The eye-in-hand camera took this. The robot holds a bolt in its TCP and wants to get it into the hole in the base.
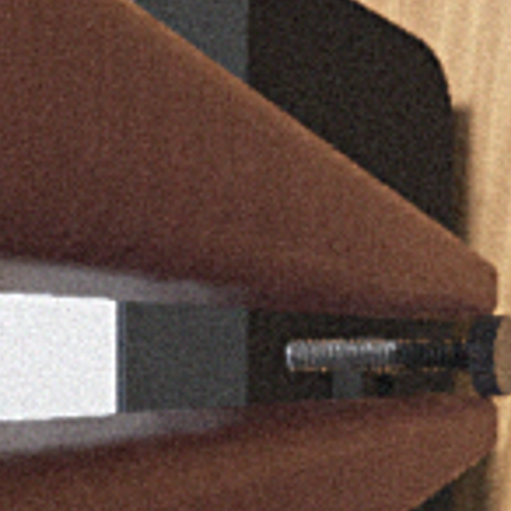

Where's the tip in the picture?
x=293, y=356

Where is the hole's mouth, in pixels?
x=384, y=383

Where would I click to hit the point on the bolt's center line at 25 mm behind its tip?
x=477, y=355

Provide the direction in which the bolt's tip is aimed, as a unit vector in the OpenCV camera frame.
[-0.92, 0.00, 0.39]

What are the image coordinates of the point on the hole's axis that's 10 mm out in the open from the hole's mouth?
x=441, y=384

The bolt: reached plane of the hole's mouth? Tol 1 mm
No

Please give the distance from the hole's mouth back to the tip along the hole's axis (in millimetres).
5 mm

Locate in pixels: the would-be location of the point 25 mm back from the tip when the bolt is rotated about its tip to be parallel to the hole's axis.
x=473, y=355

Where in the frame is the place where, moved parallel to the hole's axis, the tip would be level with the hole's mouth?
x=259, y=356

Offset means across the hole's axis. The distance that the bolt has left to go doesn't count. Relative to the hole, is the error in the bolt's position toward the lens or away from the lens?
Toward the lens

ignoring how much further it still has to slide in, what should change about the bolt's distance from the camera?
make it farther

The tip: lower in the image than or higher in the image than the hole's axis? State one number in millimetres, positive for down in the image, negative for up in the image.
-4

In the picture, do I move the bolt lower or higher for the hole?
Move it lower in the picture.

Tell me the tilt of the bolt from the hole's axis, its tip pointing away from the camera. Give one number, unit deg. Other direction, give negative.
-2
